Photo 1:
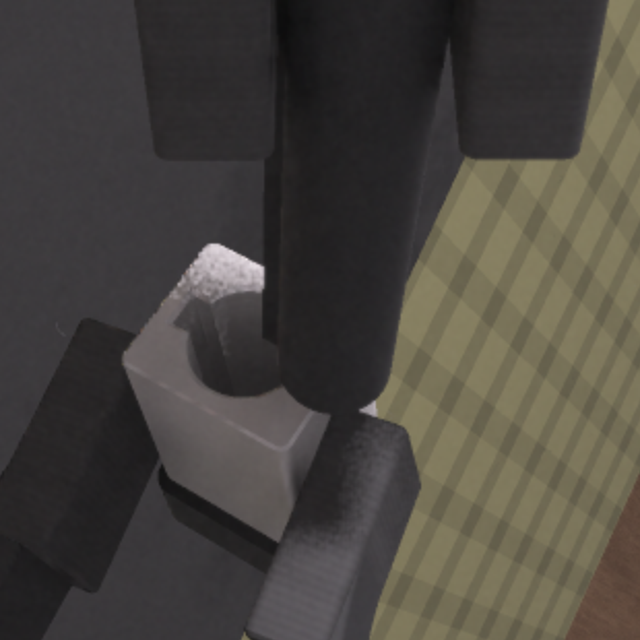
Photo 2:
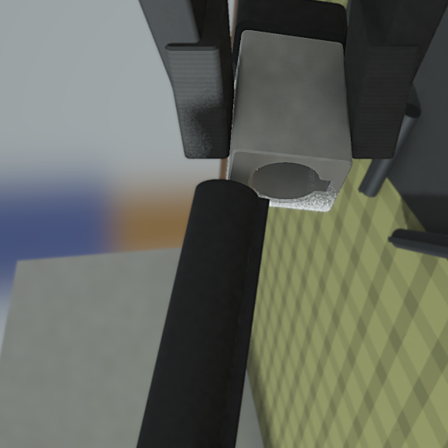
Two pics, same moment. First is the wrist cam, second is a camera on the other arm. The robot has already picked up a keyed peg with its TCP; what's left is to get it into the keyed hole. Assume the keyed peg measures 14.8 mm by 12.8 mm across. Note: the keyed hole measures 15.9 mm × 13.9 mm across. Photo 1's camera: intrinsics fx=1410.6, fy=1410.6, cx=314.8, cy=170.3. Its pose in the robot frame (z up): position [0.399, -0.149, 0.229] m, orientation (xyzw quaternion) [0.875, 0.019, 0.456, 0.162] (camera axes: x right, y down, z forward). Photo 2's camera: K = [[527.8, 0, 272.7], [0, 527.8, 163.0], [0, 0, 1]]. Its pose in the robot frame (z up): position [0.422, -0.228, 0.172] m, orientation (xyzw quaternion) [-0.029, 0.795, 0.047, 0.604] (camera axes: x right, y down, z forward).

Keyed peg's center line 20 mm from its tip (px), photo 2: (208, 293)
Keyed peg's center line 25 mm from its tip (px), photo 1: (346, 242)
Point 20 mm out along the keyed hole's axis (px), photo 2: (284, 277)
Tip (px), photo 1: (334, 362)
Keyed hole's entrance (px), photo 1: (245, 340)

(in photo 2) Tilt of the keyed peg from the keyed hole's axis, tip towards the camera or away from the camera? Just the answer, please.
Towards

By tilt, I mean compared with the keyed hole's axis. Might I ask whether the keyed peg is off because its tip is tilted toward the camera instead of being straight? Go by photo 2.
Yes
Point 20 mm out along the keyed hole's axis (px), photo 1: (223, 249)
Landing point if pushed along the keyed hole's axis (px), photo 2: (228, 181)
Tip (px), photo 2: (226, 195)
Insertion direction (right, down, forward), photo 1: [0.07, 0.57, 0.82]

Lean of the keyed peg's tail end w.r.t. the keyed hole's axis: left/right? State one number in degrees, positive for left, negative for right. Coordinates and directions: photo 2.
5

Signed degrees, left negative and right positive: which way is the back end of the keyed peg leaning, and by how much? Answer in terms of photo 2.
-5°
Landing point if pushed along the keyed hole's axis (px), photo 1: (335, 375)
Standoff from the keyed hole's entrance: 3 mm
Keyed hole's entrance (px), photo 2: (285, 183)

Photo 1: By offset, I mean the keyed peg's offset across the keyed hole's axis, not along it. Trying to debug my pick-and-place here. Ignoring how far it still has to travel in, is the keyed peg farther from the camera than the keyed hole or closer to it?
Closer

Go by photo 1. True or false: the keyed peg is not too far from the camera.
True
